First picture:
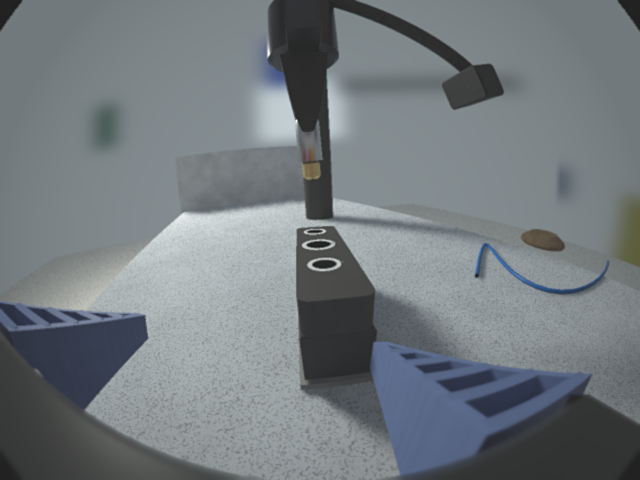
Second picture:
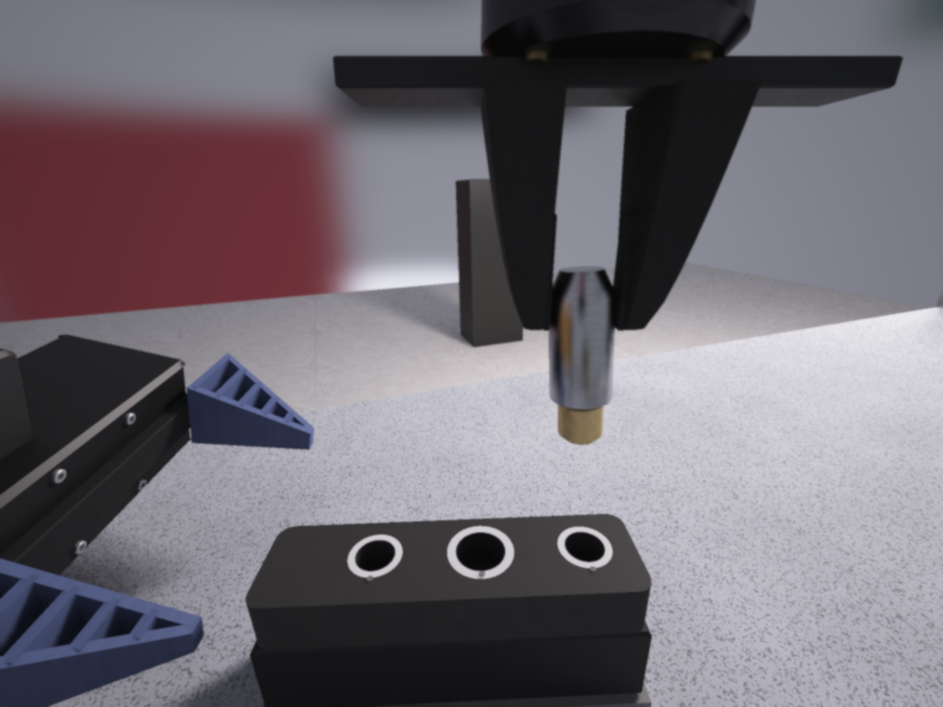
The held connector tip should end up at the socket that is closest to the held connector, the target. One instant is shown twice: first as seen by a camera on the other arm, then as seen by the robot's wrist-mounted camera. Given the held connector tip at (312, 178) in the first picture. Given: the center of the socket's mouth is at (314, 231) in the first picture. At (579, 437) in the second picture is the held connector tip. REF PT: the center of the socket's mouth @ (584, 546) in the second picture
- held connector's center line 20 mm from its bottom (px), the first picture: (309, 153)
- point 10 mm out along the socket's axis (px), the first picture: (314, 219)
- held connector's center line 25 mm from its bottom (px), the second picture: (580, 360)
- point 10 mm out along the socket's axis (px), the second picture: (586, 523)
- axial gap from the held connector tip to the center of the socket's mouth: 43.9 mm
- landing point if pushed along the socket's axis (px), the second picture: (571, 546)
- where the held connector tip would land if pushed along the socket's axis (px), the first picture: (315, 232)

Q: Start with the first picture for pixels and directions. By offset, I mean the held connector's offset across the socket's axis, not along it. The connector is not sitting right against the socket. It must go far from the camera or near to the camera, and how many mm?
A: Far from the camera, by 4.7 mm.

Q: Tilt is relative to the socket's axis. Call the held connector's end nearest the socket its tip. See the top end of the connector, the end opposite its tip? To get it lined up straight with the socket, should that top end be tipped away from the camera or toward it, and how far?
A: Away from the camera, 3 degrees.

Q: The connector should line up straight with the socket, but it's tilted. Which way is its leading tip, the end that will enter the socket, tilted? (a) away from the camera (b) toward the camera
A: a

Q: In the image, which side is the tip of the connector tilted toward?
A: Right

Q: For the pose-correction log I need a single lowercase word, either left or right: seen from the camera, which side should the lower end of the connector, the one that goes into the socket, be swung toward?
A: left

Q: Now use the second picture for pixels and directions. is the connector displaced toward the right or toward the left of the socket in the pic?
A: toward the left

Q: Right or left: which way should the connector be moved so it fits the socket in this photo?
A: right

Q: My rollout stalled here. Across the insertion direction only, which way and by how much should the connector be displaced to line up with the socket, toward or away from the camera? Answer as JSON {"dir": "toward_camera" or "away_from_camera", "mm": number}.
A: {"dir": "away_from_camera", "mm": 1.5}

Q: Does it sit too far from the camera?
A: No.
